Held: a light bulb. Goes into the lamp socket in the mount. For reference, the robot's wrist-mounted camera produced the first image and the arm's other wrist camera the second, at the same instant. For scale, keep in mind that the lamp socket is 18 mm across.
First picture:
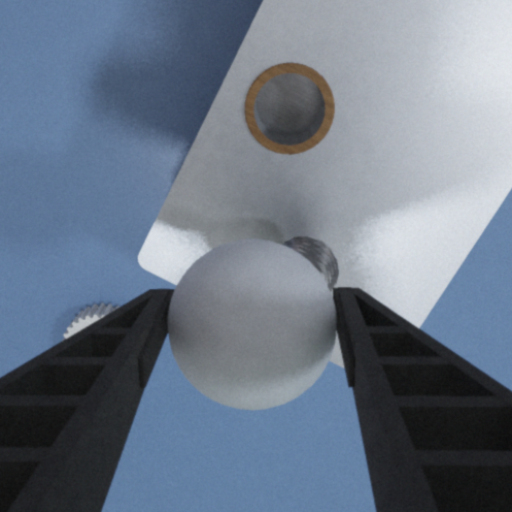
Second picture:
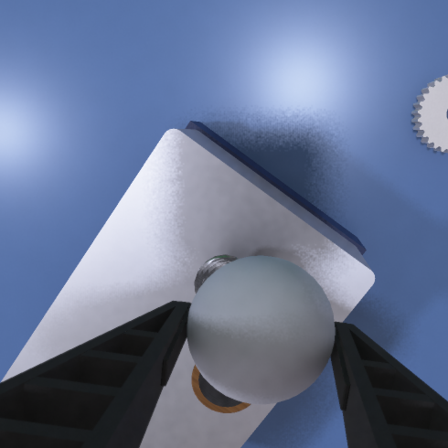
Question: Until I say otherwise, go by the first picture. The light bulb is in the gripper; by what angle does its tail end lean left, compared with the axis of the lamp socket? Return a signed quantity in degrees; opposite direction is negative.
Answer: 19
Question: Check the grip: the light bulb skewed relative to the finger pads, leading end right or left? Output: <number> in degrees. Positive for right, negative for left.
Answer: 19
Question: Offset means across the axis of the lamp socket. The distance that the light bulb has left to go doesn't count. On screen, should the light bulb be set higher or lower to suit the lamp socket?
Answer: higher
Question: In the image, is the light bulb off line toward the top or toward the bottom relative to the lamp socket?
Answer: Toward the bottom
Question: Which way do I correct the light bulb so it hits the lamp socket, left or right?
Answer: left
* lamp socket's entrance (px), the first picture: [289, 109]
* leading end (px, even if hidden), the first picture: [307, 266]
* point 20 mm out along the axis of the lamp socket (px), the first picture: [290, 119]
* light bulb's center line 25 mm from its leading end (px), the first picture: [273, 301]
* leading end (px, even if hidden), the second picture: [222, 282]
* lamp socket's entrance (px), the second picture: [225, 381]
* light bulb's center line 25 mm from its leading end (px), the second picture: [245, 311]
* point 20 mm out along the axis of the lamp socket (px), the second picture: [219, 410]
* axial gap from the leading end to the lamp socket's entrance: 14.2 mm
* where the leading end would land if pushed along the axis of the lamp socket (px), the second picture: [226, 270]
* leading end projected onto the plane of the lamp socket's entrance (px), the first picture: [305, 249]
